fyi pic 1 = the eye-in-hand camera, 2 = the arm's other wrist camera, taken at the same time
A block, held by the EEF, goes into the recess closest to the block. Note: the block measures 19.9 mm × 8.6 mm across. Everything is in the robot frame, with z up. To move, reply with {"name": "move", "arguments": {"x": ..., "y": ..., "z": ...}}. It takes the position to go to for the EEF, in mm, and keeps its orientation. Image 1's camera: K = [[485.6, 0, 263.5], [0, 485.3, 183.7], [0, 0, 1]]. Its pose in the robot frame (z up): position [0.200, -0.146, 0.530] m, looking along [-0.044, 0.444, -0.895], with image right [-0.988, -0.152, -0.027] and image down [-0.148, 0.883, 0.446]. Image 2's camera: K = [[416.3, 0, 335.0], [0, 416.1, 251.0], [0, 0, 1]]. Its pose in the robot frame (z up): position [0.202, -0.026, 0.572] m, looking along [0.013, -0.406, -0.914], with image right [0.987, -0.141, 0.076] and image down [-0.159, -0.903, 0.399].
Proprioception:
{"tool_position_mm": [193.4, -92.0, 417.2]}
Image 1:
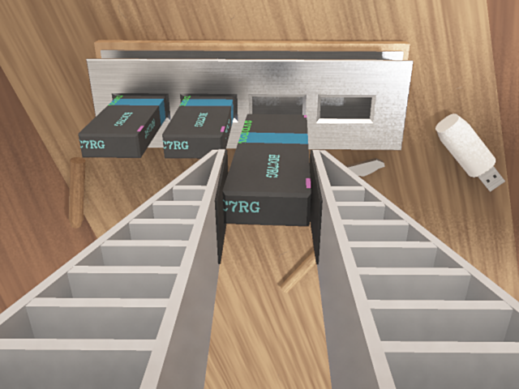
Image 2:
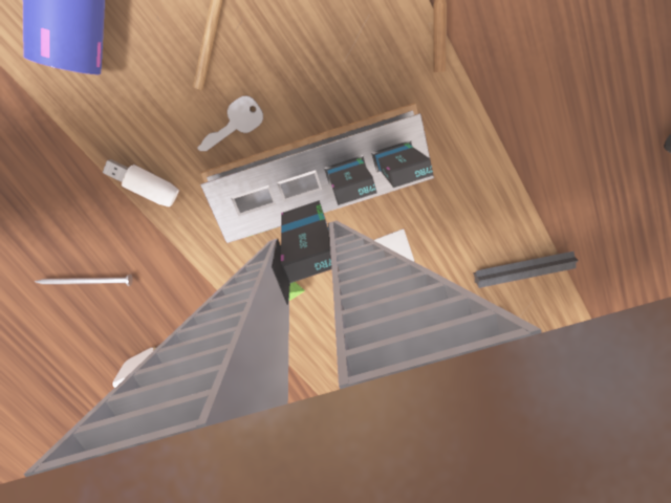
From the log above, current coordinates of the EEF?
[193.4, -92.0, 417.2]
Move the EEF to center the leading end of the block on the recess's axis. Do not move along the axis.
{"name": "move", "arguments": {"x": 192.5, "y": -87.1, "z": 417.2}}
